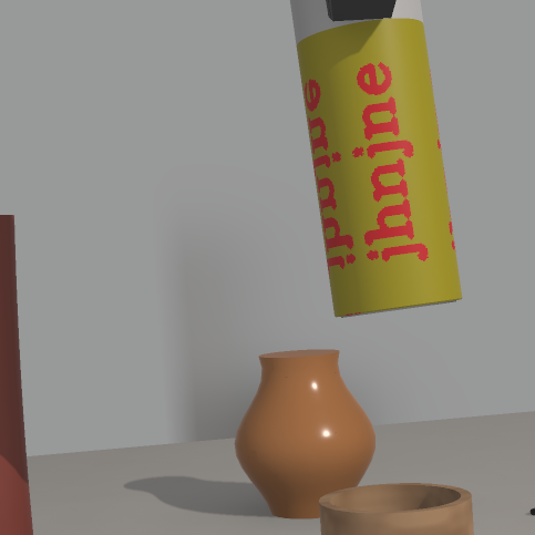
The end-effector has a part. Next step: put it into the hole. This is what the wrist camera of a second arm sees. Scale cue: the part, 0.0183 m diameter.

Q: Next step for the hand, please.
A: Swing the part's back end 4° right and 3° toward the camera, pivoting on its leading end. Move the part 0.0022 m left and 0.0027 m away from the camera. Then guide it straight in.
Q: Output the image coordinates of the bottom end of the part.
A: (398, 309)
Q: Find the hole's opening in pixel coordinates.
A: (394, 497)
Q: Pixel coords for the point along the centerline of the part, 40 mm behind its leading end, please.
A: (359, 34)
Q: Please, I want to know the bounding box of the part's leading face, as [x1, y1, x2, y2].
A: [335, 300, 462, 318]
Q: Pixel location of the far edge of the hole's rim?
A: (394, 485)
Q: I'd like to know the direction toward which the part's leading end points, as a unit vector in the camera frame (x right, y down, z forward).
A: [0.14, 0.99, 0.00]
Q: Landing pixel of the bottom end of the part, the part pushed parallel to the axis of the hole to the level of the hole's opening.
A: (409, 500)
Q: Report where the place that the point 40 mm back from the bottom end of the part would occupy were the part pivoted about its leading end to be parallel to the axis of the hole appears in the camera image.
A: (380, 29)
